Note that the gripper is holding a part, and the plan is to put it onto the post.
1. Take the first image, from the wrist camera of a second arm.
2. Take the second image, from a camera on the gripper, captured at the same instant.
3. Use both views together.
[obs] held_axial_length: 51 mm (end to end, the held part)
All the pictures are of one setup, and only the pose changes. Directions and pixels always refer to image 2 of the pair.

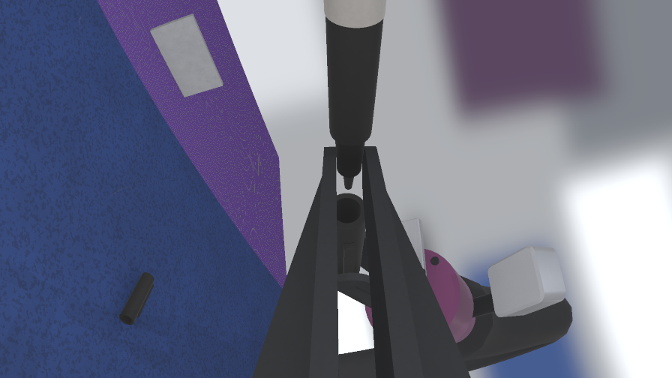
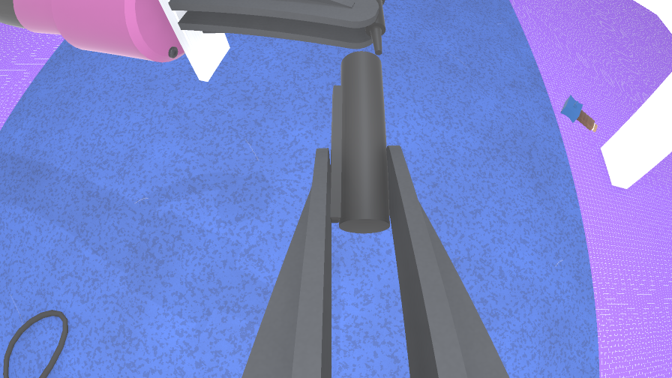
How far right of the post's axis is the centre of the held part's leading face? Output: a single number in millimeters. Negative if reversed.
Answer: -6
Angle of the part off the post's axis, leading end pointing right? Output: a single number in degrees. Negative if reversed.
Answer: 2

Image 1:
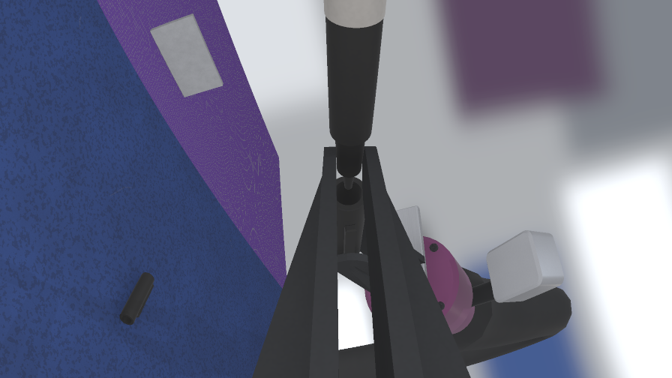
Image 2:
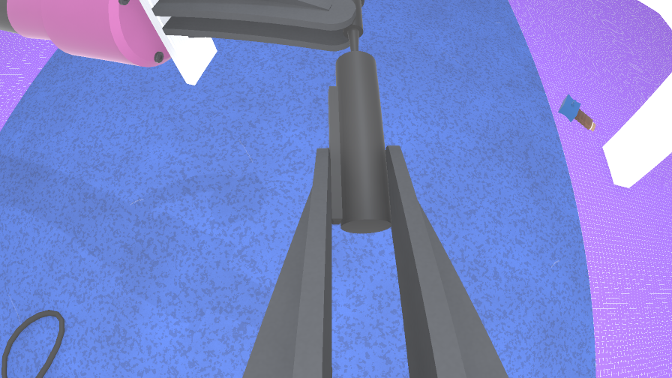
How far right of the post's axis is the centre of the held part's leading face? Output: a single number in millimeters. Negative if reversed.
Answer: 0
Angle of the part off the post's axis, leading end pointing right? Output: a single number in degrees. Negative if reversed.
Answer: 0
